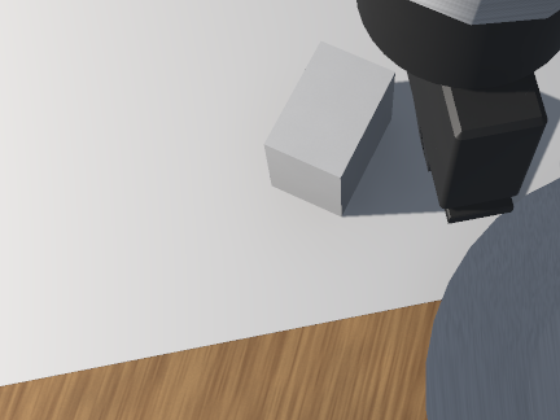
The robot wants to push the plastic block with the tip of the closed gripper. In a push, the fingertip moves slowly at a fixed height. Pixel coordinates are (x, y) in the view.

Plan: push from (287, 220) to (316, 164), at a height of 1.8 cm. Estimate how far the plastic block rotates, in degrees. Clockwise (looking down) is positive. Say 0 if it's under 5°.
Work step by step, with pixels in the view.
In the view, it goes mostly up.
The center of mass is at (331, 130). Projected to the push's height, it's at (331, 135).
The push's line passes through the center of mass.
Pushing up, through the center of mass, slides it with almost no turn.
Answer: 0
